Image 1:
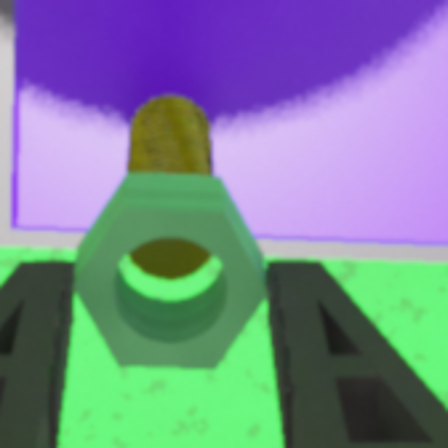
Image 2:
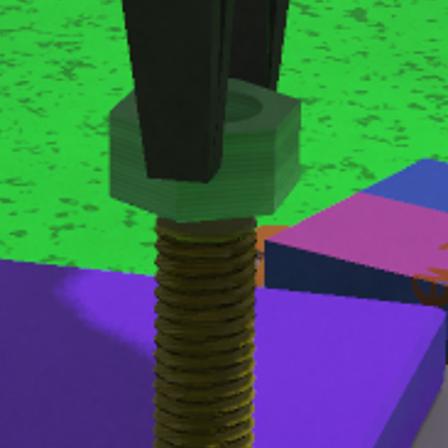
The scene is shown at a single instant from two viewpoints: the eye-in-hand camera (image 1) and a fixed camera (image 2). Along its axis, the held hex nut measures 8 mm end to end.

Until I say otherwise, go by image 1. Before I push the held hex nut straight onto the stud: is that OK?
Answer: Yes. It's lined up and straight, so slide it straight on.
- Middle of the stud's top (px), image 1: x=170, y=238
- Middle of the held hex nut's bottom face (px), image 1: x=170, y=249
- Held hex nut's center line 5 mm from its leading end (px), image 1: x=170, y=272
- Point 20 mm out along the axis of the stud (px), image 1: x=169, y=340
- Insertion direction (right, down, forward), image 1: [0.00, -0.21, 0.98]
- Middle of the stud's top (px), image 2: x=206, y=218
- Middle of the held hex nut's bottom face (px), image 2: x=205, y=191
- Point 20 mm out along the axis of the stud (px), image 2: x=208, y=16
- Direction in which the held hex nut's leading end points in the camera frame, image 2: [-0.04, 0.95, 0.31]
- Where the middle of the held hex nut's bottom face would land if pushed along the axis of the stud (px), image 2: x=204, y=218
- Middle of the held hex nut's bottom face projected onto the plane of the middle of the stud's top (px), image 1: x=170, y=236
